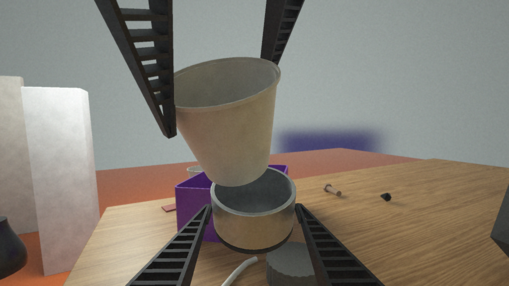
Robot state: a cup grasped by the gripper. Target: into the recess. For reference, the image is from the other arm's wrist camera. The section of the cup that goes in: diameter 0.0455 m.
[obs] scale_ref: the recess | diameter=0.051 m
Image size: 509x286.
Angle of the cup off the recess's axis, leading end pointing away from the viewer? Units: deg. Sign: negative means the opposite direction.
13
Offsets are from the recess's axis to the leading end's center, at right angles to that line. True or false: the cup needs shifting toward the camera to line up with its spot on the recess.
True
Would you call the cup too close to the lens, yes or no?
No
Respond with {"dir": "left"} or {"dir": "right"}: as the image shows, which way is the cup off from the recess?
{"dir": "left"}
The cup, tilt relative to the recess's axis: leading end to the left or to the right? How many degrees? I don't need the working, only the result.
Right, 7 degrees
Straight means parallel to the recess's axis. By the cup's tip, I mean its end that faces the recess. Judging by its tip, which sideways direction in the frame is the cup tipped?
Right
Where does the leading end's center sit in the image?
(236, 161)
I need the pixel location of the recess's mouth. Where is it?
(253, 186)
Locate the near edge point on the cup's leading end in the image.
(237, 186)
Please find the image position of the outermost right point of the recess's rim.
(291, 184)
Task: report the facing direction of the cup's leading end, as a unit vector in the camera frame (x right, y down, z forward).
[0.12, 0.79, 0.61]
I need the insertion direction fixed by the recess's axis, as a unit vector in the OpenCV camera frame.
[0.00, 0.91, 0.41]
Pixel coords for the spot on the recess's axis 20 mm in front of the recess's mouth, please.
(253, 159)
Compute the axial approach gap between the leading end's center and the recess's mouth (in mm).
10.2 mm
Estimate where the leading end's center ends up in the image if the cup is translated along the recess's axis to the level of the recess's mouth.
(237, 174)
